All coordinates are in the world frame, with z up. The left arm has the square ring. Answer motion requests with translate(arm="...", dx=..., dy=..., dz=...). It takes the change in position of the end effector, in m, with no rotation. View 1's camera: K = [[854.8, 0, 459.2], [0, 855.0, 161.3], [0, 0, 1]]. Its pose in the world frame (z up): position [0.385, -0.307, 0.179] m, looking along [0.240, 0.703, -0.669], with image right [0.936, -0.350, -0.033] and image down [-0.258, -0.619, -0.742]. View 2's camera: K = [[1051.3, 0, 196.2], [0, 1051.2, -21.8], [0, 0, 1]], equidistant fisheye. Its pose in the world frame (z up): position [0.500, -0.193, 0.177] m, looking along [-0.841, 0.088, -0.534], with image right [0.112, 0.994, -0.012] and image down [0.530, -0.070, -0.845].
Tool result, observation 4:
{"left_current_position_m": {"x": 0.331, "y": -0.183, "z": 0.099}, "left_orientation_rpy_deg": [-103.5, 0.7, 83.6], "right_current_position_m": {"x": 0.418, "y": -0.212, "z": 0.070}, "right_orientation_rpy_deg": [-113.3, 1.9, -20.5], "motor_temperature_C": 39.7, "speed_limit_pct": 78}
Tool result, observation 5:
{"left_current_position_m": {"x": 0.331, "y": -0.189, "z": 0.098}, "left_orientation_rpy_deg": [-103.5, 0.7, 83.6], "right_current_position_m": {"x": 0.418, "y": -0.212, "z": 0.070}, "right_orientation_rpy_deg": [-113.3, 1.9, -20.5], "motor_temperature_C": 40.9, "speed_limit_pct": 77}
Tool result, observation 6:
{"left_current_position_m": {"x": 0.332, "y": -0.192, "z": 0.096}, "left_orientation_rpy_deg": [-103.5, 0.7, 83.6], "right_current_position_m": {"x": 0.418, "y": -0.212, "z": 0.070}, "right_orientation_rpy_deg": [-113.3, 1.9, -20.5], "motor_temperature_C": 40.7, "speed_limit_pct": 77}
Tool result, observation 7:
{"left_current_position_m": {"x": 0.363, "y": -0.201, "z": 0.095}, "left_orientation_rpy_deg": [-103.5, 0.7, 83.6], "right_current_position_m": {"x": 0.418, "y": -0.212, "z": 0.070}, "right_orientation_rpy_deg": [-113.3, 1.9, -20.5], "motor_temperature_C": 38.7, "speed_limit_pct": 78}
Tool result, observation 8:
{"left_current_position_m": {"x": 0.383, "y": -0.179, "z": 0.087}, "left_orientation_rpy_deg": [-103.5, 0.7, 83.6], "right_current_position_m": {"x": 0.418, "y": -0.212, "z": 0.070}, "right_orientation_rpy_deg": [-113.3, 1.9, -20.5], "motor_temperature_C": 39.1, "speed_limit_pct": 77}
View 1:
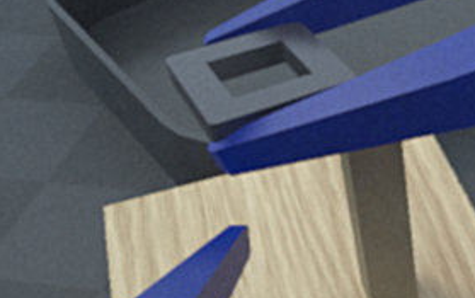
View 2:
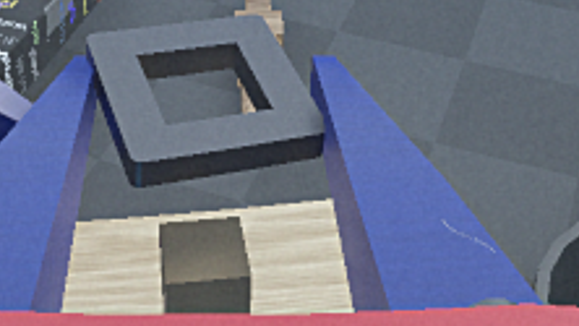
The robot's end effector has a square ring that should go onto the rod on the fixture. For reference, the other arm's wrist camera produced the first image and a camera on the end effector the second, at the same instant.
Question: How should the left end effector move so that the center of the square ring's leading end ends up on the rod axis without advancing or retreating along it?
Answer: translate(arm="left", dx=0.017, dy=-0.002, dz=0.000)

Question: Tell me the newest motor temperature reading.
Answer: 39.1 C
